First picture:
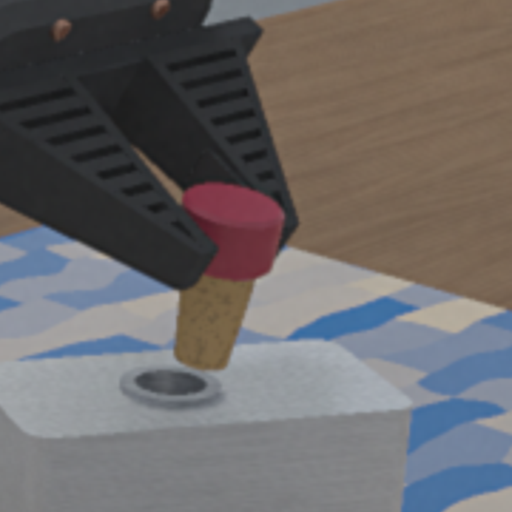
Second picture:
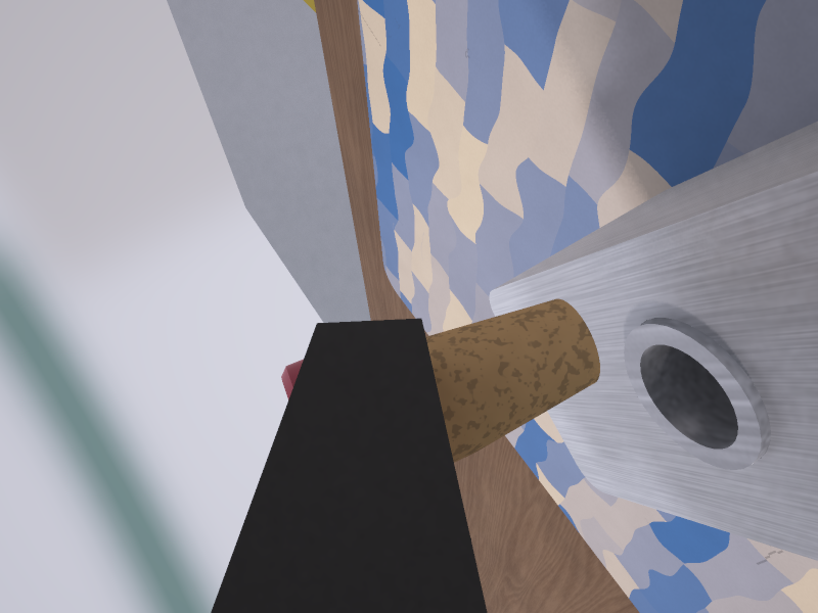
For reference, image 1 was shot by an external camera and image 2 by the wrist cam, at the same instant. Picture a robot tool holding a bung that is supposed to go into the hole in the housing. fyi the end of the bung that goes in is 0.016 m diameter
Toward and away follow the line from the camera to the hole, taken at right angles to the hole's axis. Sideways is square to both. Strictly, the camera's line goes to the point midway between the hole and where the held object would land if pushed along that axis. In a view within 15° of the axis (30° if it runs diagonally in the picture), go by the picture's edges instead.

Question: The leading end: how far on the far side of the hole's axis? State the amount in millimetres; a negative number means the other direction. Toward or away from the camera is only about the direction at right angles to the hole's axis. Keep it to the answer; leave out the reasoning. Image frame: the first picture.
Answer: -13.4

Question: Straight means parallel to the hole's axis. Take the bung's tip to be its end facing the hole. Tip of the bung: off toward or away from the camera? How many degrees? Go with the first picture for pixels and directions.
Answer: Away, 5°

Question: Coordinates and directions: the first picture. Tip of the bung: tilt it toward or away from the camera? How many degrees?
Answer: Toward, 5°

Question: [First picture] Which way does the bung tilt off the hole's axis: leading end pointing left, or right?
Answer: left
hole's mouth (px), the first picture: (170, 382)
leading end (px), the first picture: (200, 358)
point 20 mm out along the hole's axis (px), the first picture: (176, 298)
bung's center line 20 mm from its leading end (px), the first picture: (218, 276)
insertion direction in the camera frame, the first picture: [-0.06, 0.91, 0.40]
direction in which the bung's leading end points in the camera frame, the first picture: [-0.18, 0.86, 0.48]
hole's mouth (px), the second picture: (685, 396)
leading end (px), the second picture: (573, 341)
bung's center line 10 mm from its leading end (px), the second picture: (507, 369)
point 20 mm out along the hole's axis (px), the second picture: (574, 474)
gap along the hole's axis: 10.8 mm
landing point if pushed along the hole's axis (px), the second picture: (632, 303)
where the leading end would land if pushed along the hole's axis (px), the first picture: (197, 404)
